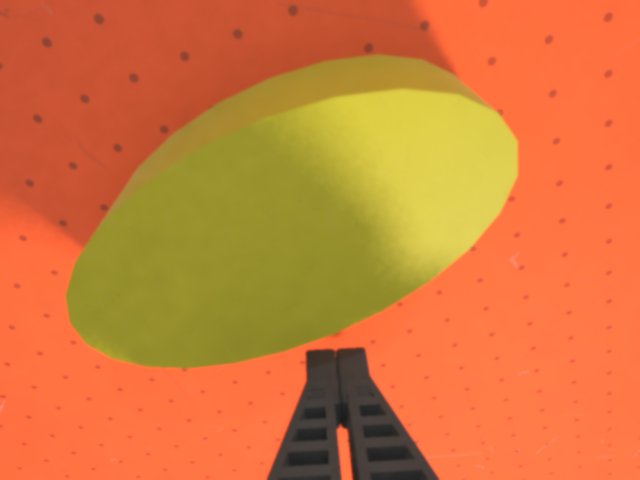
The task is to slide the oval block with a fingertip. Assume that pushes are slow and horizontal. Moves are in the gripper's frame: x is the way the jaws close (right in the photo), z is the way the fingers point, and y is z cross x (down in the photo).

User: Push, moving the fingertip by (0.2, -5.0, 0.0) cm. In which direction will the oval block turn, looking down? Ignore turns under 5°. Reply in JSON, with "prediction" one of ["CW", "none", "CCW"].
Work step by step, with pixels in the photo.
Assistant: The push goes from (335, 361) to (345, 229).
In the photo, it goes mostly up.
The center of mass is at (277, 222). Projected to the push's height, it's at (277, 213).
The push's line passes right of the center of mass.
Pushing up, right of the center of mass, turns it counterclockwise.
Answer: {"prediction": "CCW"}

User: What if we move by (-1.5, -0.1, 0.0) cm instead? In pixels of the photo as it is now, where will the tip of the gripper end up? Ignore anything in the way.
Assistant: (288, 362)

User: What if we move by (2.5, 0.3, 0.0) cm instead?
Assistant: (411, 364)

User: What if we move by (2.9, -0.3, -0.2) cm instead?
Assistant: (427, 353)
